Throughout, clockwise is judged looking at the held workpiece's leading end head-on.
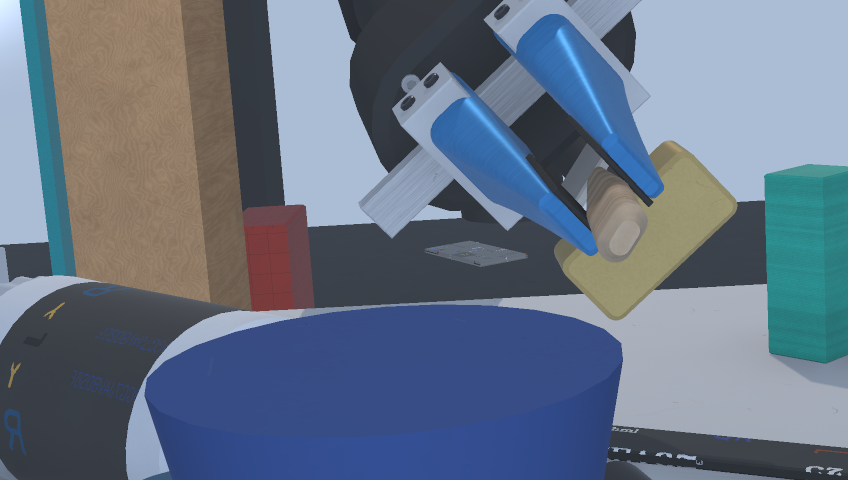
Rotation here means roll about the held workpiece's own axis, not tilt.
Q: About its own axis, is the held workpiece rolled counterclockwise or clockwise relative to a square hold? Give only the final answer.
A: counterclockwise
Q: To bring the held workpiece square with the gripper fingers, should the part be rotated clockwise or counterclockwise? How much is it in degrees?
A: clockwise, 15.4 degrees
